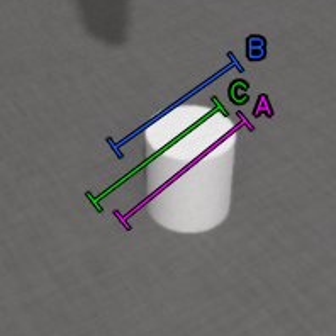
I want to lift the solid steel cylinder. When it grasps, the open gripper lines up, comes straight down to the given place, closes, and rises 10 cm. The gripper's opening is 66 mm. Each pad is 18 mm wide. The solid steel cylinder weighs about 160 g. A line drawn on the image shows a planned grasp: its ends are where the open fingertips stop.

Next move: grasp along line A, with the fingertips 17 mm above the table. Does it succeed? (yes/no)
yes
